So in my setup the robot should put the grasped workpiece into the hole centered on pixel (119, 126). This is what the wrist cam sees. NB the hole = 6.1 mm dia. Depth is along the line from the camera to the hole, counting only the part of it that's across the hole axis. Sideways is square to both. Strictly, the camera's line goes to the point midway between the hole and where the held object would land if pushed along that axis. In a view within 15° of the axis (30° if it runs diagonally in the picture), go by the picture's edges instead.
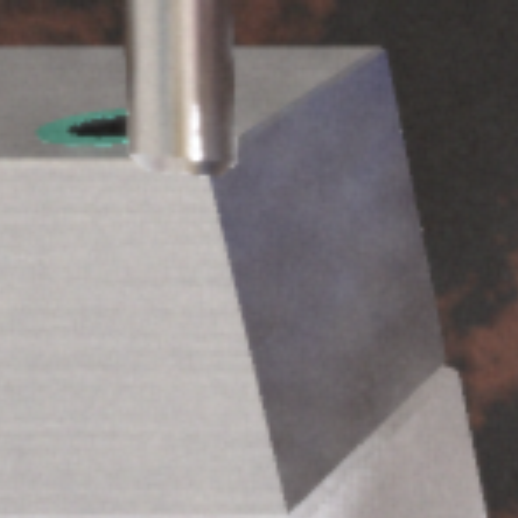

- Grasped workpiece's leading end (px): (182, 173)
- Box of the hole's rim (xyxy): [67, 115, 171, 138]
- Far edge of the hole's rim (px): (117, 116)
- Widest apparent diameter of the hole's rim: 104 px
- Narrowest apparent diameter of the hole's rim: 21 px
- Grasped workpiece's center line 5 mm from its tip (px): (180, 80)
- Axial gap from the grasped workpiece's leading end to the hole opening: 2.7 mm
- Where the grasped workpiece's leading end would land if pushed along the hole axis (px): (194, 222)

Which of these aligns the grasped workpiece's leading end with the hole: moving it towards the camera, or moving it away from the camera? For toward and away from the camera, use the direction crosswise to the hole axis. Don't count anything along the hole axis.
Away

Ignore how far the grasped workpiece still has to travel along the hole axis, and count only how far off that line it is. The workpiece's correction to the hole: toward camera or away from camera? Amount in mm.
Away from camera, 26.3 mm.

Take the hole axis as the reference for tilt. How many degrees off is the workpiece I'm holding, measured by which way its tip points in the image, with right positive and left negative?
-12°

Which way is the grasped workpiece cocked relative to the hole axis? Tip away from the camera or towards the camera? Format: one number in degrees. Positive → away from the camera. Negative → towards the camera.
-14

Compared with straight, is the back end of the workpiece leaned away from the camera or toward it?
Away from the camera

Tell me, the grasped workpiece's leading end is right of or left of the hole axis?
Right
